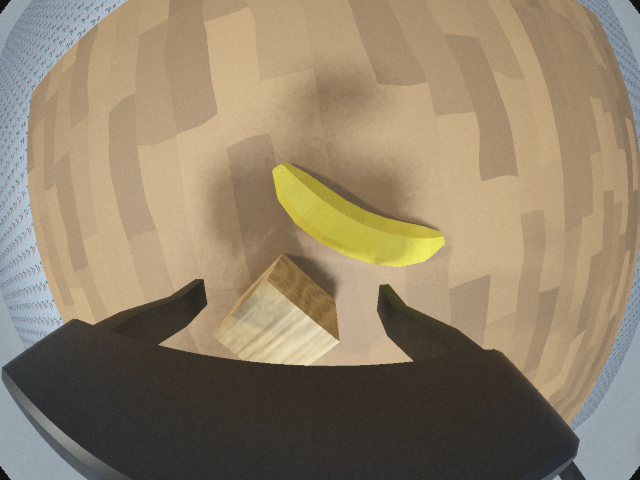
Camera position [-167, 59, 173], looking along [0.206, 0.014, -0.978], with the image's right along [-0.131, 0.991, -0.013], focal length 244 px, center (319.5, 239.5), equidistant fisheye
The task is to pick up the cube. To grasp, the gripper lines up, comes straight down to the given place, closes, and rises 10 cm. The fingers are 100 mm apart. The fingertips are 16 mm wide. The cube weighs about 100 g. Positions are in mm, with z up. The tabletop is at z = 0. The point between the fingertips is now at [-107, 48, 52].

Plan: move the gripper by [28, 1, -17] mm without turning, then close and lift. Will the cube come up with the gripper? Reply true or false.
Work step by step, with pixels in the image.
Open fingertips: [219, 319] and [365, 325]
Their height above the table: 35 mm
Way in: clear.
The fingers overlap it by 20 mm from their tips.
Width at the pads: 77 mm
Once gripped, the pads press on it head-on.
Weight: about 100 g
Center of mass: [280, 317], 1 mm horizontally from the middle of where it's gripped
The pads can hold that.
Answer: true

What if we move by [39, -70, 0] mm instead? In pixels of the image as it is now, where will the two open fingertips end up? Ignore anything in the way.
[130, 318] and [250, 338]

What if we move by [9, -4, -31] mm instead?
[218, 284] and [359, 289]
